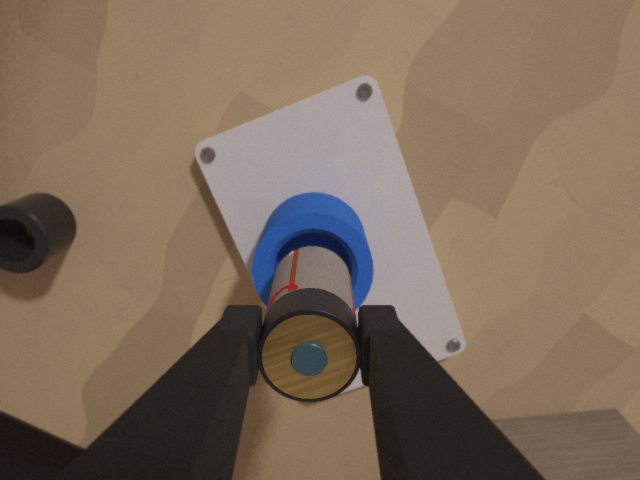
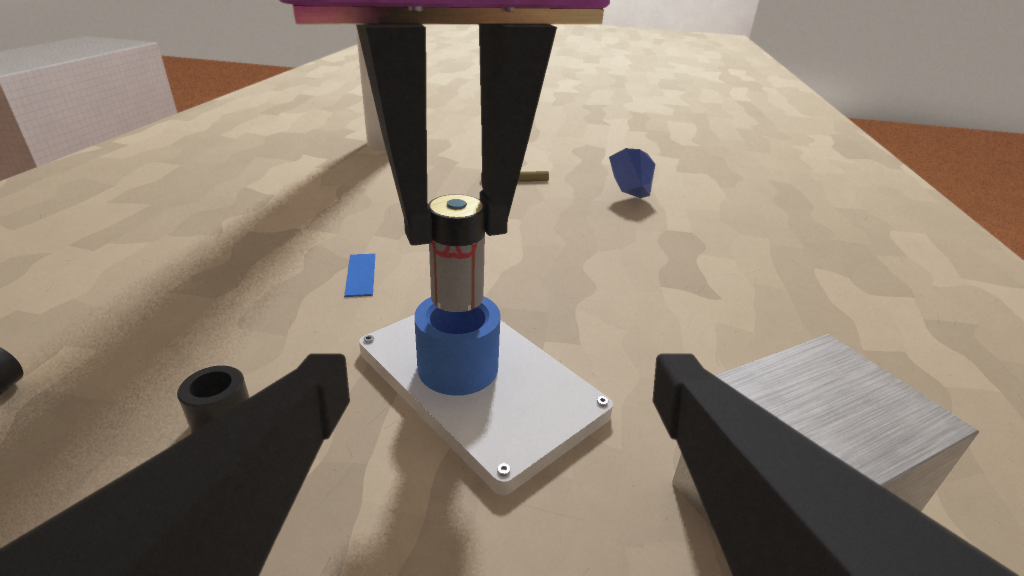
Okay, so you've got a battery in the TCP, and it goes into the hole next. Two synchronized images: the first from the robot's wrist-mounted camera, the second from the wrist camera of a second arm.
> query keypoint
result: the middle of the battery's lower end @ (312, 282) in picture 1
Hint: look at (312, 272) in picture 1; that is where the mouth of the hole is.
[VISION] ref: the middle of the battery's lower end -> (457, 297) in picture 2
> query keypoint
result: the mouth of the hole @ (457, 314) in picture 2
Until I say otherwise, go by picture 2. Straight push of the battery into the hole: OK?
Yes. It's lined up and straight, so slide it straight in.

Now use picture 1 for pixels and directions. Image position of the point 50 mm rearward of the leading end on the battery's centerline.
(309, 358)

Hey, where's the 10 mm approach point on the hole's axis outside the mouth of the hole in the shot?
(312, 282)

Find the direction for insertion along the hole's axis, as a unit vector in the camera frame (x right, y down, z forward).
[0.00, -0.30, 0.95]

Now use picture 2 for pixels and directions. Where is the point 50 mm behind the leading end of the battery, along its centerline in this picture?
(456, 205)

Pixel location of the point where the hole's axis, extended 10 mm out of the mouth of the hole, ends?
(457, 298)

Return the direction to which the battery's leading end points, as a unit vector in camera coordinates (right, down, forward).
[-0.05, 0.84, 0.54]

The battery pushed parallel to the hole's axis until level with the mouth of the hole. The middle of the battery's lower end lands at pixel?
(457, 314)

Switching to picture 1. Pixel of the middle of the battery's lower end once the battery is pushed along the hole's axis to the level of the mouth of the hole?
(312, 271)
